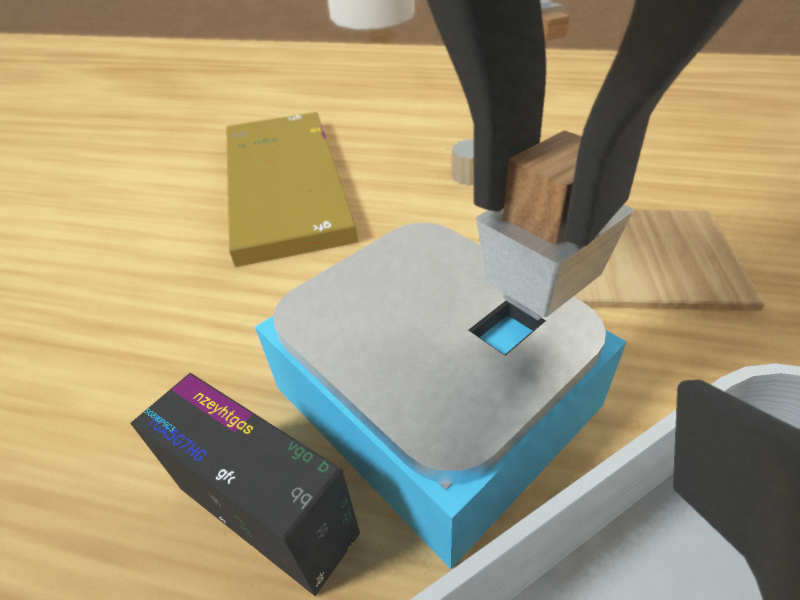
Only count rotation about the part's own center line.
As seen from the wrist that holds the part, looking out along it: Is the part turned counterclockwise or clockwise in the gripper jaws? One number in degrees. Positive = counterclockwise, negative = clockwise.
-8
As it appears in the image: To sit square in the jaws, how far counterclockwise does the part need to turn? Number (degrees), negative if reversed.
8
